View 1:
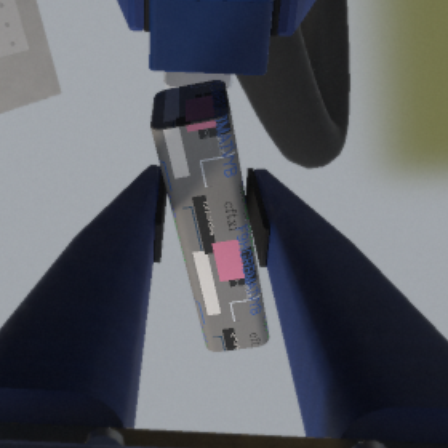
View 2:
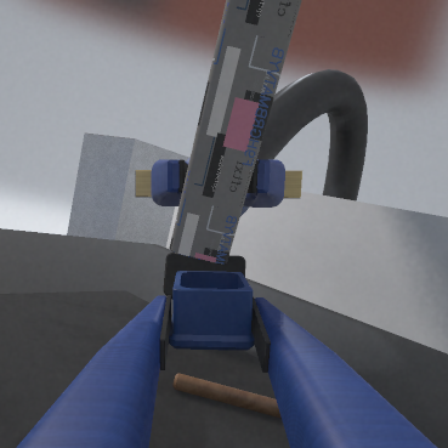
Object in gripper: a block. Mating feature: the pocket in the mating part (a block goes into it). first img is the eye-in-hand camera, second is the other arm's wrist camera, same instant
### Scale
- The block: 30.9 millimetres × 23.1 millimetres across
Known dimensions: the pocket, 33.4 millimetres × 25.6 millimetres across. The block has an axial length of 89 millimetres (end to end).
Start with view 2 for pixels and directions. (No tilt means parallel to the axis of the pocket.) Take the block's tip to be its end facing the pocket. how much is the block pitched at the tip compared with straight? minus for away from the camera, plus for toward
-7°

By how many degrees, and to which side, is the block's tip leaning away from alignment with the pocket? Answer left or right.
13 degrees, left

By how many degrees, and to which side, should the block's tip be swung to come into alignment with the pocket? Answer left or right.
13 degrees, right

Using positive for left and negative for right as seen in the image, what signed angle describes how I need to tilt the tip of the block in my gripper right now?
-13°

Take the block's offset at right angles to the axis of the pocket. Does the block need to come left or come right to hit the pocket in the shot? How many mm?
Right, 5.1 mm
